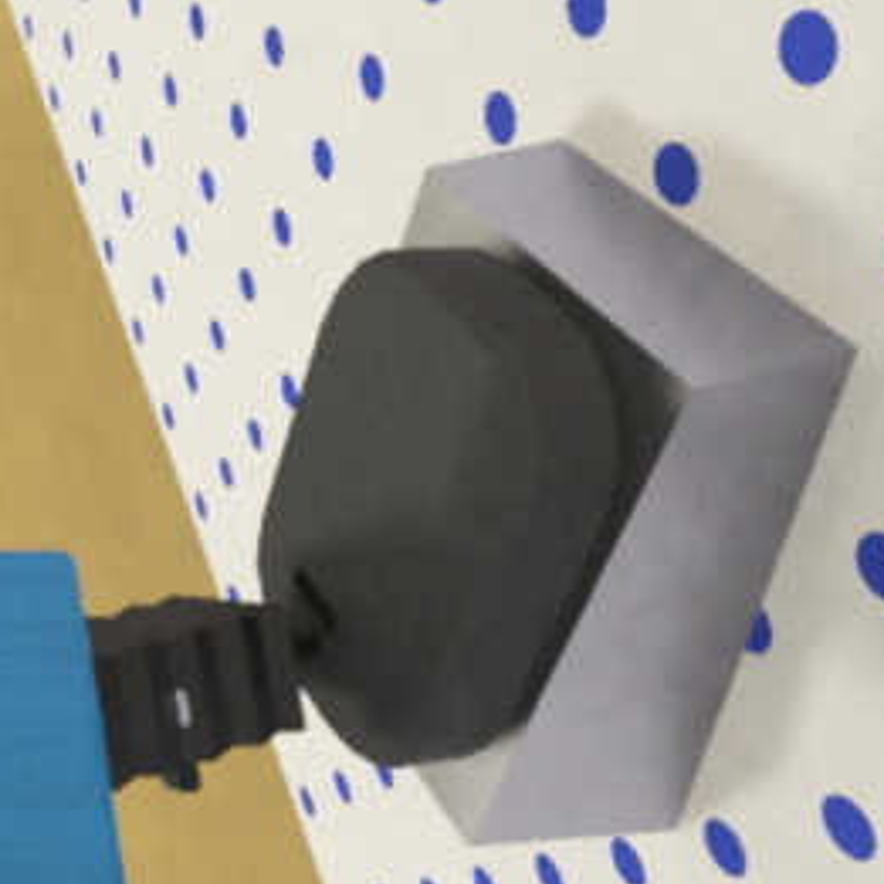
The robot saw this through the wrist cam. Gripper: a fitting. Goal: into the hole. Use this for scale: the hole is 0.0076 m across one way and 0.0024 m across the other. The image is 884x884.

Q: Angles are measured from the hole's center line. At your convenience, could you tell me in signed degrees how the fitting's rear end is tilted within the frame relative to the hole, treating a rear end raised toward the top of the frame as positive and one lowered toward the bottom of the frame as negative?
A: -7°
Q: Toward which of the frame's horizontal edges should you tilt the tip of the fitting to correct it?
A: Toward the bottom edge
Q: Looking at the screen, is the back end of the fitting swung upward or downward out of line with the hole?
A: downward
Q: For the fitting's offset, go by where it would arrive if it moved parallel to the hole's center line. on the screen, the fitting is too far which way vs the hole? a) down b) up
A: a
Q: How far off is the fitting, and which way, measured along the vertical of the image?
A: 3.4 mm toward the bottom
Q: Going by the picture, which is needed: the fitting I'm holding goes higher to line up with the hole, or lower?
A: higher
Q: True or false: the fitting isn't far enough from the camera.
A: False
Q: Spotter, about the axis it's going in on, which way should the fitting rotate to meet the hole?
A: Clockwise
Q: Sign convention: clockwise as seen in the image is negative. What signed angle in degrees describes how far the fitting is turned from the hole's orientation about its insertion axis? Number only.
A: 38
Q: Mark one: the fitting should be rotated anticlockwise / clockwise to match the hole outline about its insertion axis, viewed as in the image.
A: clockwise
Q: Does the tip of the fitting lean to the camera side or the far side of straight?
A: It leans to the far side, by 6°.
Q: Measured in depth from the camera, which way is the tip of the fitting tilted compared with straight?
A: Away from the camera
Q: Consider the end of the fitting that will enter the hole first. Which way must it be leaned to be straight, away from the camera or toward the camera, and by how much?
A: Toward the camera, 6°
